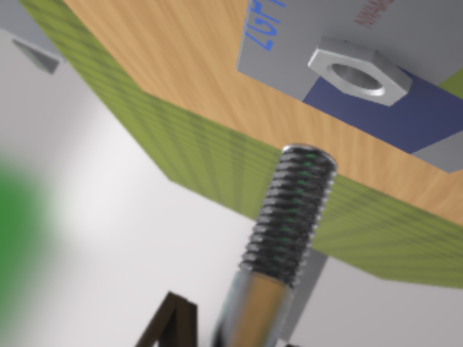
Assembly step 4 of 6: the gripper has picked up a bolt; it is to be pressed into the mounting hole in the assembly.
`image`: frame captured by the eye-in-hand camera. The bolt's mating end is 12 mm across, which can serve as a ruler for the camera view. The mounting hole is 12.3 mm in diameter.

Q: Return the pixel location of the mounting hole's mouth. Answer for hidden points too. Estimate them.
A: (355, 80)

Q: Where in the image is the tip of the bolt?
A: (310, 157)

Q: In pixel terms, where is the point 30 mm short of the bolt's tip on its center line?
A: (259, 298)

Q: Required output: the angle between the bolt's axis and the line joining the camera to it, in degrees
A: 65 deg

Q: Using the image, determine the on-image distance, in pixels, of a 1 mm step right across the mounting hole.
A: 4.5

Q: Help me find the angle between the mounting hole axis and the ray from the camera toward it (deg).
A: 71 deg

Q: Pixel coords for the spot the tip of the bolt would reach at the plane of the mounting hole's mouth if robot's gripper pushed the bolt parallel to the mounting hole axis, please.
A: (353, 61)

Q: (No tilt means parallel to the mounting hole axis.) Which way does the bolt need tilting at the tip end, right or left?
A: Right

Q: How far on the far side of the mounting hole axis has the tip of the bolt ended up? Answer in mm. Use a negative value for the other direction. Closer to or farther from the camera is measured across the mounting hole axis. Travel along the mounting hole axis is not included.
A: -10.2

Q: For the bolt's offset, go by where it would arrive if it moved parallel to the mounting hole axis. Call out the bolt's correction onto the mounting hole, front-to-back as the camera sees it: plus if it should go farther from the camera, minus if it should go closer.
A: +10.2 mm

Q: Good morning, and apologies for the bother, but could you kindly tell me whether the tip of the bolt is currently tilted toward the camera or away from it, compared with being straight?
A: Away

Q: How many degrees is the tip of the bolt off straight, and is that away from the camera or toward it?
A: 13°, away from the camera

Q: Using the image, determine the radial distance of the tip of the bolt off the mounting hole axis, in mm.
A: 10.4 mm
